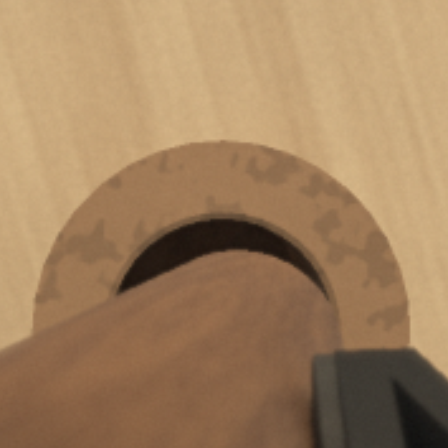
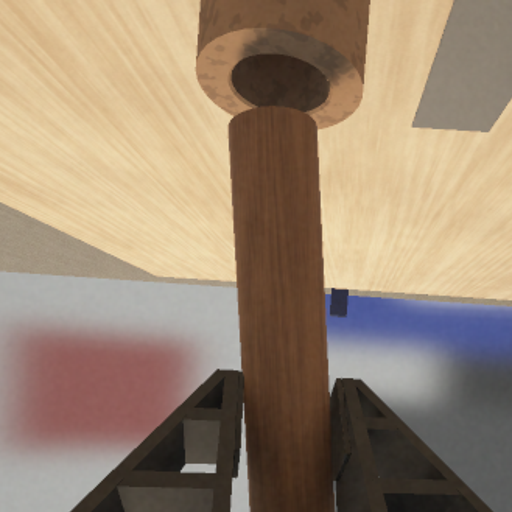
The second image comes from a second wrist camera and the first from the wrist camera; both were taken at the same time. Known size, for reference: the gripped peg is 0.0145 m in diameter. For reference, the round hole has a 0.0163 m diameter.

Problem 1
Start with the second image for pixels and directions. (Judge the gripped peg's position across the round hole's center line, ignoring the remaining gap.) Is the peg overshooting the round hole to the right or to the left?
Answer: left

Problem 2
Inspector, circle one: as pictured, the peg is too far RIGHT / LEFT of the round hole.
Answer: Left

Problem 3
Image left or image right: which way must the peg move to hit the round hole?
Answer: Image right

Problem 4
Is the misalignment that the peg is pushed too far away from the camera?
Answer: No

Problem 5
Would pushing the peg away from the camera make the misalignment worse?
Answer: No

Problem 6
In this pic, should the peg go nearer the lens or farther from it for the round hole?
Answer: Farther

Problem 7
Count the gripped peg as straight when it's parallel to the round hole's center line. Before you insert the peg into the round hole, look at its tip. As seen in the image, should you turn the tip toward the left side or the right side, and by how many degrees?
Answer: The right side, 7 degrees
